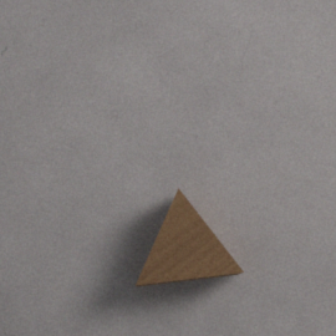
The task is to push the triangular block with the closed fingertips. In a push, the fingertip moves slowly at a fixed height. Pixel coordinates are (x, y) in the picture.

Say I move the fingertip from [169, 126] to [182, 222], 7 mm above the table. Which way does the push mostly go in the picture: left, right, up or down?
down

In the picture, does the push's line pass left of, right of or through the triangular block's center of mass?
Through it

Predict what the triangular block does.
It slides along with almost no turn.
